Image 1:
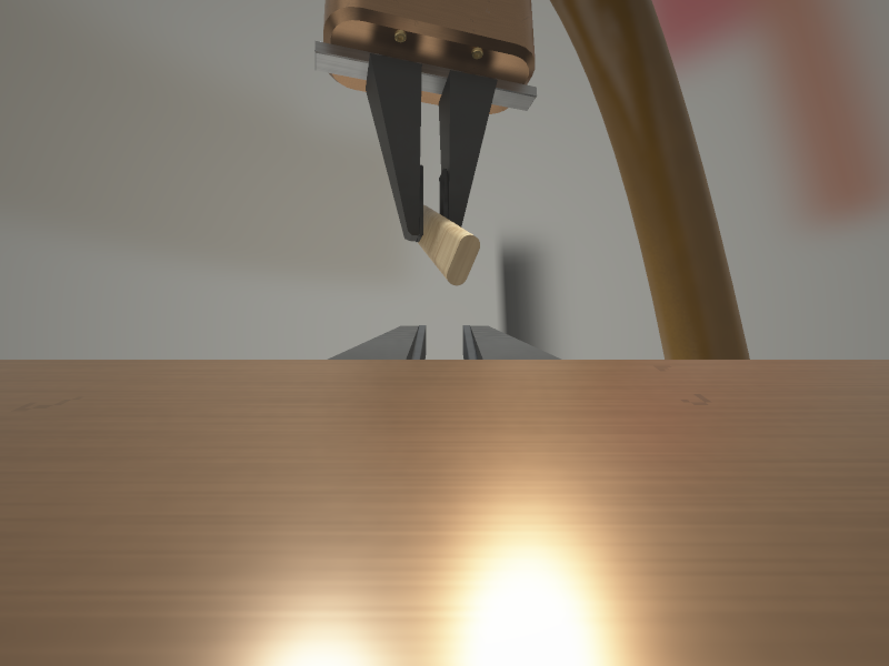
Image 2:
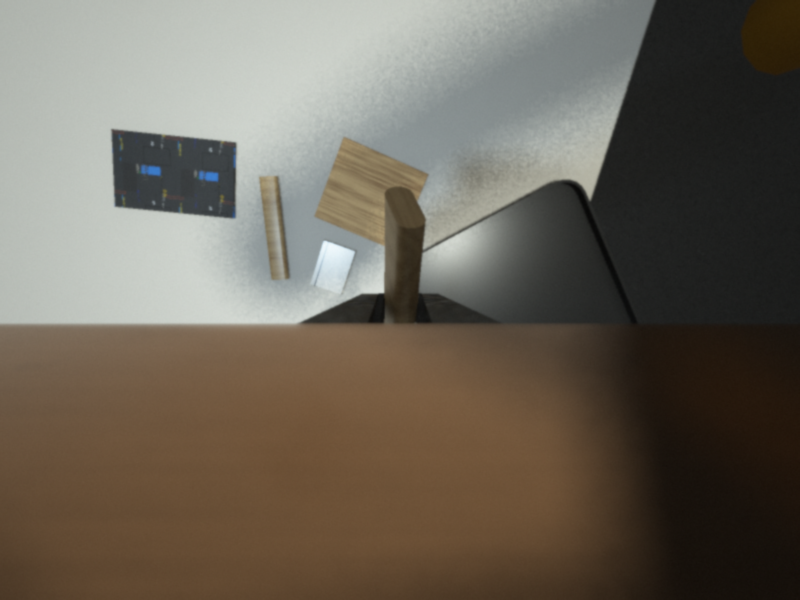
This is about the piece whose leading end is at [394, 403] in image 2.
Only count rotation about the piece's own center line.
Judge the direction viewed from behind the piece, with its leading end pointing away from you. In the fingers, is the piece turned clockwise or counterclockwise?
counterclockwise

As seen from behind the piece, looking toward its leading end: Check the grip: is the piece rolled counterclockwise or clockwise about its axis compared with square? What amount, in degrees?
counterclockwise, 15.1°

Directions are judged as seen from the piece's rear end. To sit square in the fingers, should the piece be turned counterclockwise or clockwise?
clockwise

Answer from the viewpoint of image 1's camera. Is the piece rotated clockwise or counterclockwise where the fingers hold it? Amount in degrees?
clockwise, 15.1°
